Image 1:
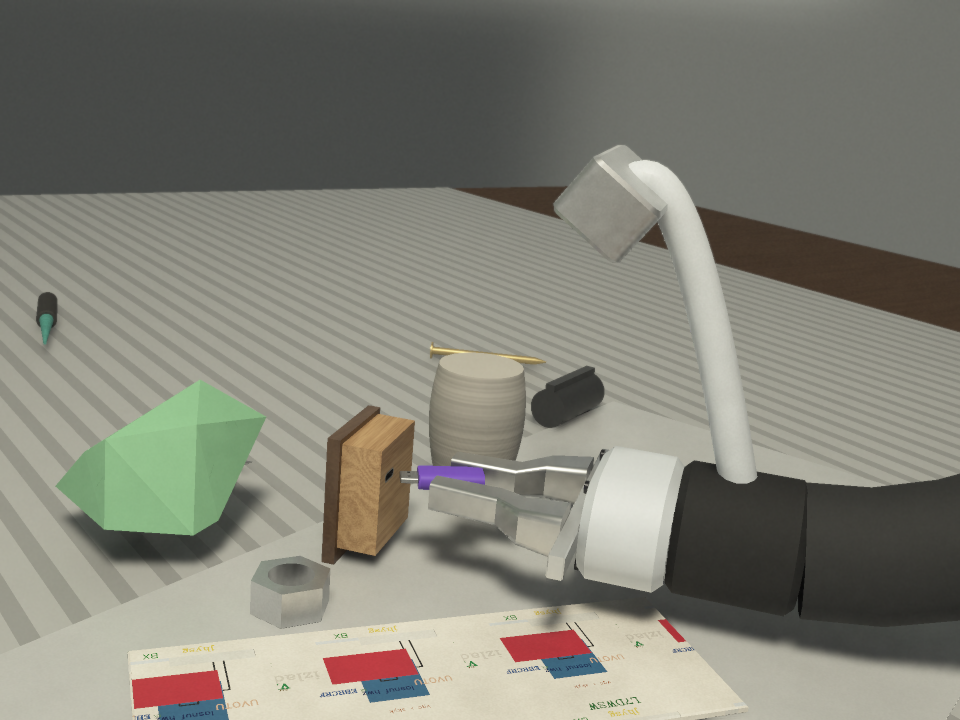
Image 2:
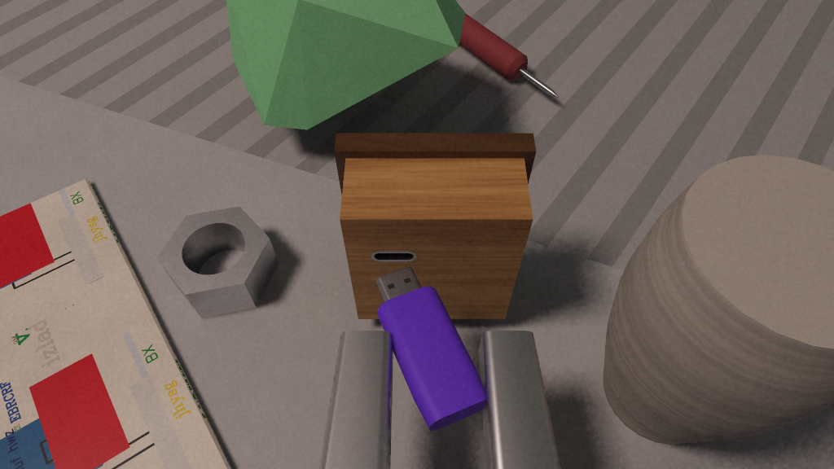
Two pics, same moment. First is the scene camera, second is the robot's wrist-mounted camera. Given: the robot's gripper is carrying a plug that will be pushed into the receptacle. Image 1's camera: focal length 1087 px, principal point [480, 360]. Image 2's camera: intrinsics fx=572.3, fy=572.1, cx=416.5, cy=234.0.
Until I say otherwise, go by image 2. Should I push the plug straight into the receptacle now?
No. Swing the plug's tail end 23° left, pivoting on its tip. Then slide it straight in.

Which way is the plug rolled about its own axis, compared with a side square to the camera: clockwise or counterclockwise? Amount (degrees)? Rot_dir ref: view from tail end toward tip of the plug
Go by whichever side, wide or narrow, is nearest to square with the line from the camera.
clockwise, 11°
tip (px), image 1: [400, 476]
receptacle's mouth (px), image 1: [389, 475]
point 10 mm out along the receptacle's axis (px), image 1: [413, 479]
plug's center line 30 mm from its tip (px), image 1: [476, 478]
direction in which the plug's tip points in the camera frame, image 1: [-0.99, -0.04, -0.14]
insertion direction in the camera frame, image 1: [-0.96, -0.16, 0.24]
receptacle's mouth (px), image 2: [393, 256]
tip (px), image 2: [393, 273]
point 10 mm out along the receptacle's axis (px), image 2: [392, 296]
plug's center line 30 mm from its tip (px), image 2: [453, 401]
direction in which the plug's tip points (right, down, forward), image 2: [-0.39, -0.75, 0.53]
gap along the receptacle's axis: 4.5 mm
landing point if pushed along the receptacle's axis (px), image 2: [394, 256]
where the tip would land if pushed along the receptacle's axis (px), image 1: [389, 474]
